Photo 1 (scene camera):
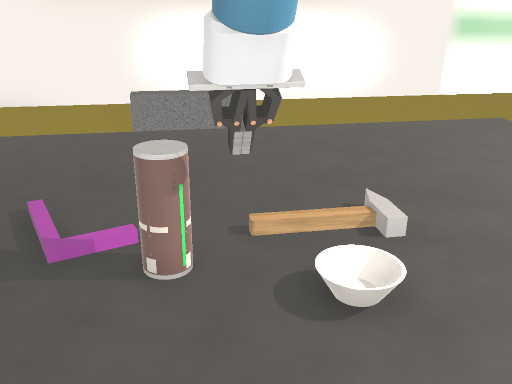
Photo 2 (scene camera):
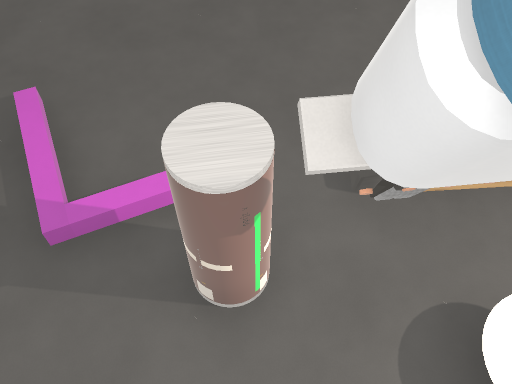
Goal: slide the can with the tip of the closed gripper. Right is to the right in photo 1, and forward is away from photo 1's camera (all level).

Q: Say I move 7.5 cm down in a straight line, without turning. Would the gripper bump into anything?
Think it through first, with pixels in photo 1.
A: Path of the gripper's tip: (239, 147) to (239, 218)
Height above the table: 13.9 cm to 6.4 cm
Nothing is in the way.
Answer: No
